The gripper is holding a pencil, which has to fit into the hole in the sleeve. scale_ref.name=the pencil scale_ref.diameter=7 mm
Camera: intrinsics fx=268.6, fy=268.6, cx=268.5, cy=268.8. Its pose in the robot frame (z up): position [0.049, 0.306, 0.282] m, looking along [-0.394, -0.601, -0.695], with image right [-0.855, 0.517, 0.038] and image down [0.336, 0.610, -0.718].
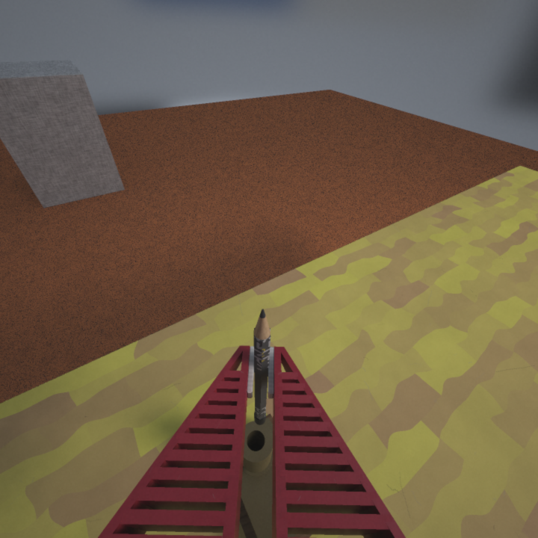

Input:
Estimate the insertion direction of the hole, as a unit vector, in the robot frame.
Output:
[0.00, 0.00, -1.00]

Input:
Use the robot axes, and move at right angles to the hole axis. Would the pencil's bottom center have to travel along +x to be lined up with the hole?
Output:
yes

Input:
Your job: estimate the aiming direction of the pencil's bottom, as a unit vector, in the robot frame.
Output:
[-0.01, 0.00, -1.00]

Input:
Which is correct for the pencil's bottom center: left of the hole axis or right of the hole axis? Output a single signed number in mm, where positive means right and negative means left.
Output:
2

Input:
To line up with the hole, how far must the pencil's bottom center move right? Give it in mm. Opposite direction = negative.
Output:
-2
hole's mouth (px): [255, 440]
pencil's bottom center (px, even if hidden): [260, 419]
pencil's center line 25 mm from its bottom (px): [260, 403]
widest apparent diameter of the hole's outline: 21 px
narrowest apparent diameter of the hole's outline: 18 px
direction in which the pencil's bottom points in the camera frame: [-0.03, 0.72, 0.70]
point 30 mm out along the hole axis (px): [256, 427]
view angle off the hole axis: 13.4°

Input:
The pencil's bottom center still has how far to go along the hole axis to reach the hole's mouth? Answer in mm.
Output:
Unclear from nearly end-on: roughly 34 to 57 mm. A look from the side would settle it.
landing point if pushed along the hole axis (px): [259, 437]
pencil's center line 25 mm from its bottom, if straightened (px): [260, 403]
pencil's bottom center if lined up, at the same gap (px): [256, 422]
